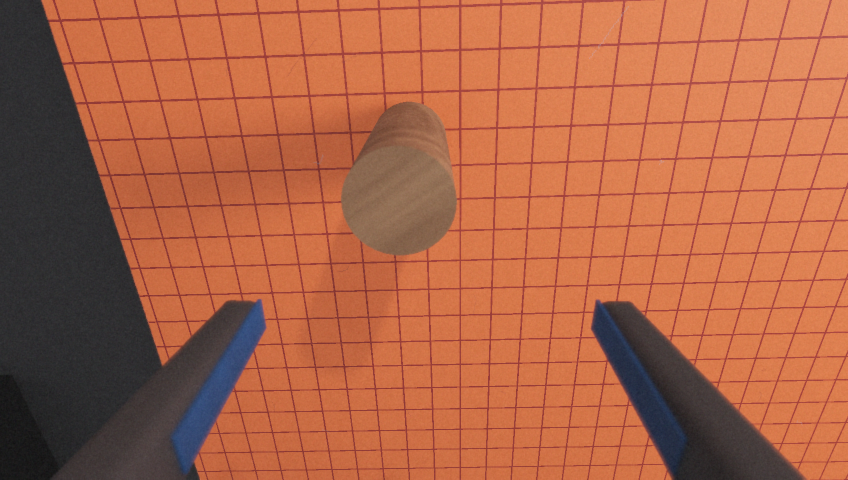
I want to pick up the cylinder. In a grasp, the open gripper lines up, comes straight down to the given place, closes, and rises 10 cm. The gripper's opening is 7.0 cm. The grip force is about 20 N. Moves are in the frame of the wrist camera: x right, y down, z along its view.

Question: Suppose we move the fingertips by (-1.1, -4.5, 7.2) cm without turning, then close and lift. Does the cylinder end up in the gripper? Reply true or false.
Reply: true

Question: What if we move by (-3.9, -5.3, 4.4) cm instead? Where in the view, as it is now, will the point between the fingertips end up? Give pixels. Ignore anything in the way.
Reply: (300, 120)

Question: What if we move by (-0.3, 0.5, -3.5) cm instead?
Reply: (407, 387)

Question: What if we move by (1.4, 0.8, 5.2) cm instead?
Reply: (470, 313)

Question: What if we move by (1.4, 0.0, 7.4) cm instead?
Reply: (463, 282)
